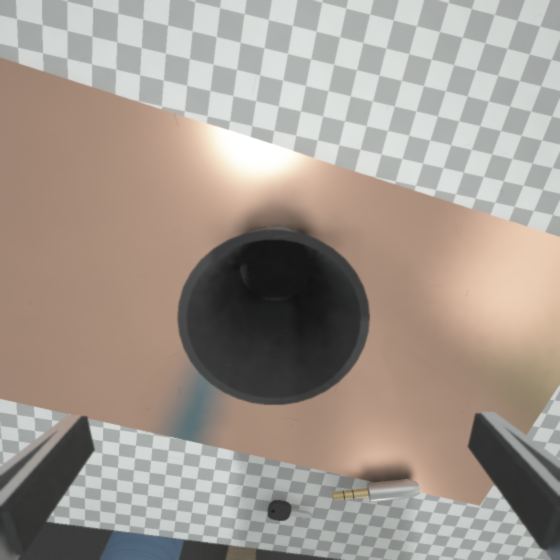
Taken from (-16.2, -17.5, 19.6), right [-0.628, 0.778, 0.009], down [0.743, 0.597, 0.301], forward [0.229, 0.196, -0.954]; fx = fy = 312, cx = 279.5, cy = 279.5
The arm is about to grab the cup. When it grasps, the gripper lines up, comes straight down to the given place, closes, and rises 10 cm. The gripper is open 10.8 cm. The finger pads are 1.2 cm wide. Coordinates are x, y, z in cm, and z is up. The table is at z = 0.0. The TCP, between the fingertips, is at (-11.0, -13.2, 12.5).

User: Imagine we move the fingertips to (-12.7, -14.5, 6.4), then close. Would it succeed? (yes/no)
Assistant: yes

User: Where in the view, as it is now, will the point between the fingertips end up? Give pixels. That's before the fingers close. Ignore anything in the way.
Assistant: (281, 288)
